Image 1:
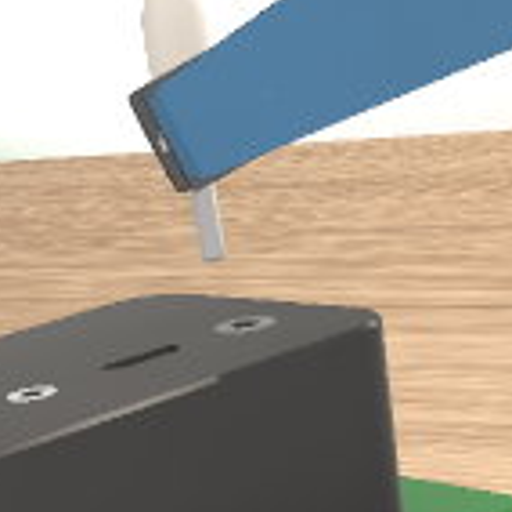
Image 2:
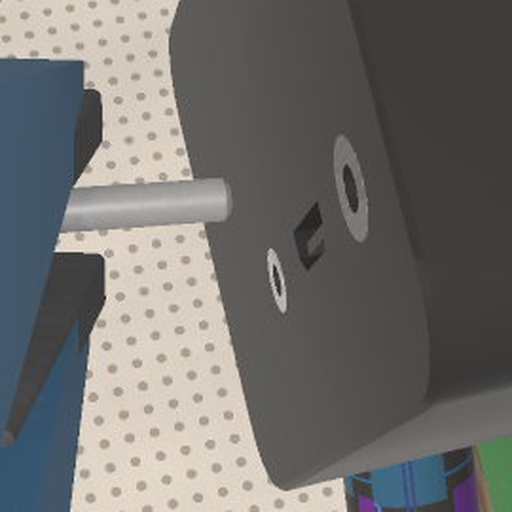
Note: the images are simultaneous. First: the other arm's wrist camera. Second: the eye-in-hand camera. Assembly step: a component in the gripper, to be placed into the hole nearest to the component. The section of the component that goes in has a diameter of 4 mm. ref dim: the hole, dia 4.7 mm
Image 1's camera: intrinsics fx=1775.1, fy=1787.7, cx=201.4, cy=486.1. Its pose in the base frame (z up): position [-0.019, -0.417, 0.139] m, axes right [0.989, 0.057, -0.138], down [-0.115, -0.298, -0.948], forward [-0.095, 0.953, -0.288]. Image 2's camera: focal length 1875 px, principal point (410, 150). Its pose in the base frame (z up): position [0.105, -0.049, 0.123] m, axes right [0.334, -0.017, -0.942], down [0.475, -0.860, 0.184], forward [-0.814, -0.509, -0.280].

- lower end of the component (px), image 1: (214, 261)
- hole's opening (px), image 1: (244, 324)
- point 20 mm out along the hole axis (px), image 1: (228, 198)
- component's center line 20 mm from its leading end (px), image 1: (192, 132)
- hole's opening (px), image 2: (350, 188)
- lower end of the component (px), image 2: (228, 199)
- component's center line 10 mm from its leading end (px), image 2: (120, 206)
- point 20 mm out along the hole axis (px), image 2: (136, 231)
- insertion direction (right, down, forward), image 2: [0.94, -0.18, 0.28]
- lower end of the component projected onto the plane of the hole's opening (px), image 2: (339, 177)
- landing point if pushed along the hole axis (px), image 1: (223, 328)

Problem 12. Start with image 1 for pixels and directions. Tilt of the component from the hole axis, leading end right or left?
right

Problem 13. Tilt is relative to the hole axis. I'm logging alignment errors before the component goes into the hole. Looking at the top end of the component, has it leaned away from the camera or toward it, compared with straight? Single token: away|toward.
away

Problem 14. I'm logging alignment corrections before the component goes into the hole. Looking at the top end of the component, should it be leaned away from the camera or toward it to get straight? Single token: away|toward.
toward

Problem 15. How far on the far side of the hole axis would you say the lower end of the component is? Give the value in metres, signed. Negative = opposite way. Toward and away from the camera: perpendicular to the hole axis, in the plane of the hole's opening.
-0.0004

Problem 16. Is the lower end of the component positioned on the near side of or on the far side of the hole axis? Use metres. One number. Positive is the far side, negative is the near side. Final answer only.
-0.0004

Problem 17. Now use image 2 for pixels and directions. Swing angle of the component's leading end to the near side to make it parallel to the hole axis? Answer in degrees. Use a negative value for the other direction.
2
